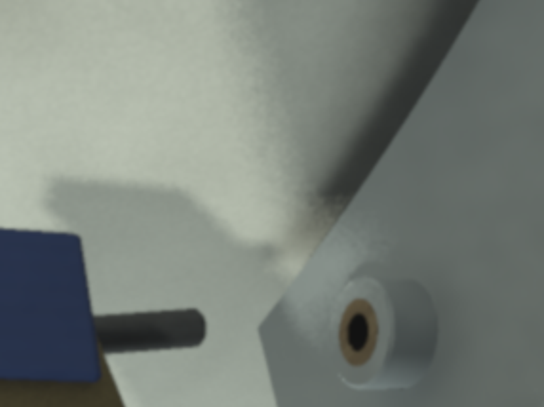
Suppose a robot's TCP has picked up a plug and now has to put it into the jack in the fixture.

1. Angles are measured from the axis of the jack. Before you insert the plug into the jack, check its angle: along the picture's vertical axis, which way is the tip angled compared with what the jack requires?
Up
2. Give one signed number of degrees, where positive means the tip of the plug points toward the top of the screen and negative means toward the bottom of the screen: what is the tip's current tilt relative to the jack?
7
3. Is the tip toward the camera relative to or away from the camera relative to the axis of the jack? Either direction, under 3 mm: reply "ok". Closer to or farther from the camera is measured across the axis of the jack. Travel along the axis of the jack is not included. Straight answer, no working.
ok
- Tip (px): (201, 327)
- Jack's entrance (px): (358, 332)
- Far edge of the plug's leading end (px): (197, 326)
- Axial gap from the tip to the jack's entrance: 20.5 mm
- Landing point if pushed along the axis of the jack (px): (361, 332)
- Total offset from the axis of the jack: 0.6 mm
